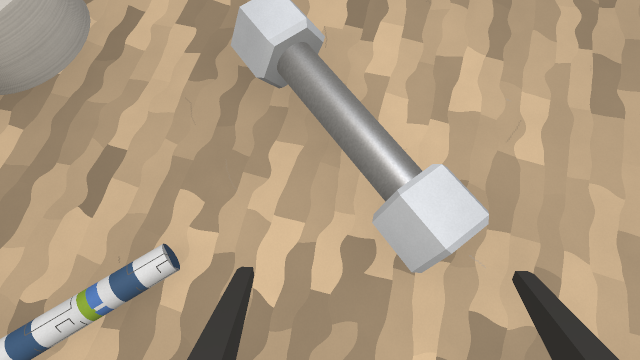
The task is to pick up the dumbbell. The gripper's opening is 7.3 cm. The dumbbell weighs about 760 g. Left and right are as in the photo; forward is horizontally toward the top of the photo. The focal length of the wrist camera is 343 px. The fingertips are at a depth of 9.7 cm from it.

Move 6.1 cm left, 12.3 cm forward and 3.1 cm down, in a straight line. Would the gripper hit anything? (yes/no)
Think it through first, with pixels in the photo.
Path of the gripper's tip: (382, 273) to (232, 22)
Height above the table: 8.6 cm to 5.5 cm
Nothing is in the way.
Answer: no

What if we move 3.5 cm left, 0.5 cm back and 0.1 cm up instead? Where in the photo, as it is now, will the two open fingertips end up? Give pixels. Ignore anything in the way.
(126, 287) and (389, 292)

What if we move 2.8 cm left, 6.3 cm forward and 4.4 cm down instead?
(221, 143) and (377, 143)

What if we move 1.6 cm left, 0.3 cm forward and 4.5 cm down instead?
(239, 273) and (417, 275)

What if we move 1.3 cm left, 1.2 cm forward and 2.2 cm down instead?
(231, 243) and (436, 245)
